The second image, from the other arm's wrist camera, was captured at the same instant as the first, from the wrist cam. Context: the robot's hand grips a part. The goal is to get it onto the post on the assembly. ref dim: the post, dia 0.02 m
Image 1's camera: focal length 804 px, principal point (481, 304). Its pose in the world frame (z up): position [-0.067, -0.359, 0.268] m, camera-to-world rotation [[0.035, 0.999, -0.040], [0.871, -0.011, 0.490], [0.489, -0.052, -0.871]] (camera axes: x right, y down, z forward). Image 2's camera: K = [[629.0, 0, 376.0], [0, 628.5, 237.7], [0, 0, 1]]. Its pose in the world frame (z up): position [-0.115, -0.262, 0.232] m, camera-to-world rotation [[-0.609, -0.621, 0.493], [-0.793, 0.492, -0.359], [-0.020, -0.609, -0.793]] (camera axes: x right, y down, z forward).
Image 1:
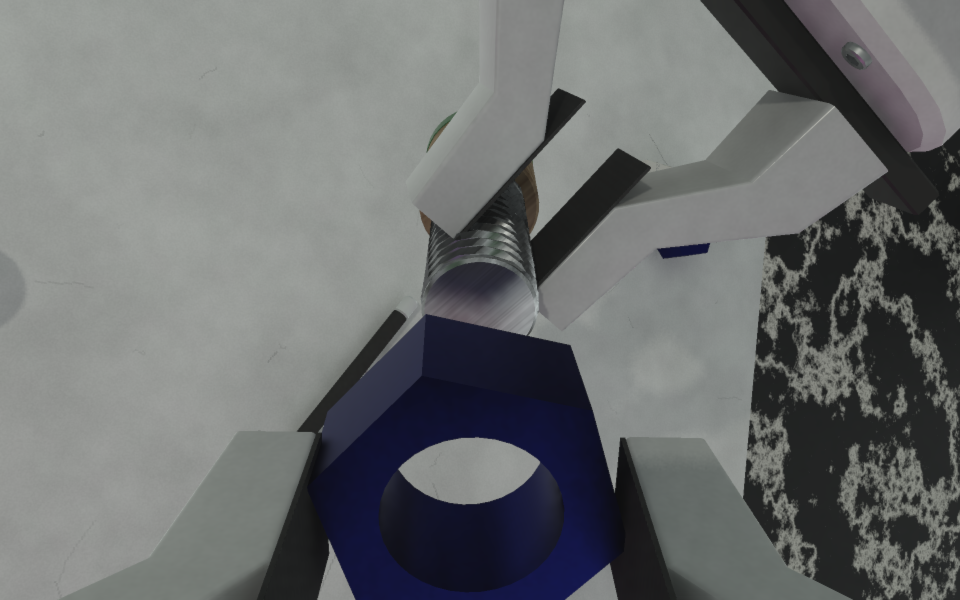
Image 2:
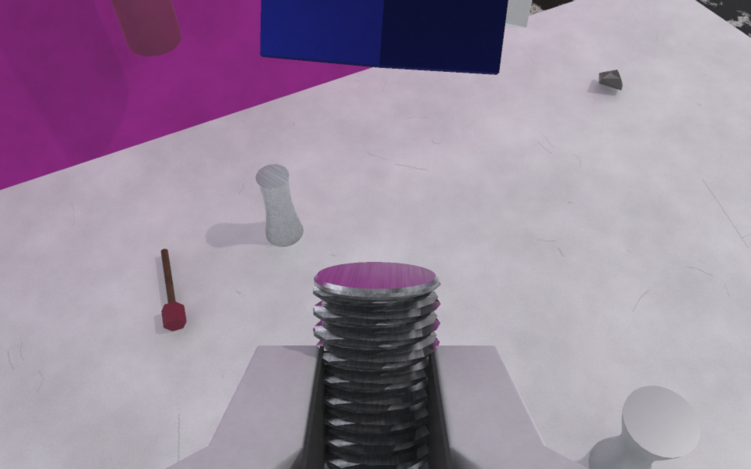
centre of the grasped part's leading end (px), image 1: (468, 438)
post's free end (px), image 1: (479, 311)
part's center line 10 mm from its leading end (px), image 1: (470, 482)
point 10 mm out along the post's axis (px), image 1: (479, 344)
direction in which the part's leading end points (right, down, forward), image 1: [-0.04, -0.37, 0.93]
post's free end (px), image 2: (376, 274)
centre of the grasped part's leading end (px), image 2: (380, 64)
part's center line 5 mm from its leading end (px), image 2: (382, 29)
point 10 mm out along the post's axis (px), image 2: (376, 209)
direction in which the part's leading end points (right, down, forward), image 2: [-0.07, 0.96, 0.29]
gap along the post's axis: 31 mm
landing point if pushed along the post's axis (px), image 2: (378, 271)
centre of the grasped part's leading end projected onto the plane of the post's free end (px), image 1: (470, 317)
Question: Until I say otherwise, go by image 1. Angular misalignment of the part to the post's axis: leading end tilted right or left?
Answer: left
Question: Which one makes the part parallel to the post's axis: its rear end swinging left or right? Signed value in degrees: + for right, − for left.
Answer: -1.9
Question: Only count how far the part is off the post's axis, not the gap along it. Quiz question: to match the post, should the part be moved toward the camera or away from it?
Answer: Toward it
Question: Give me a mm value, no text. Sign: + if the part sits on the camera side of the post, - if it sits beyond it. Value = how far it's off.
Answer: -1
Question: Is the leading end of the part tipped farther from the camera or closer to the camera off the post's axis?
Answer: farther
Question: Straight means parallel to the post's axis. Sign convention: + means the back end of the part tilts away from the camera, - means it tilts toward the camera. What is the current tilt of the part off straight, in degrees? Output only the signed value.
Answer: -7.6
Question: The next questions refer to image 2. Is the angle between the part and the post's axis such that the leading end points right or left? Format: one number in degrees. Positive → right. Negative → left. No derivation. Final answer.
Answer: -3.8
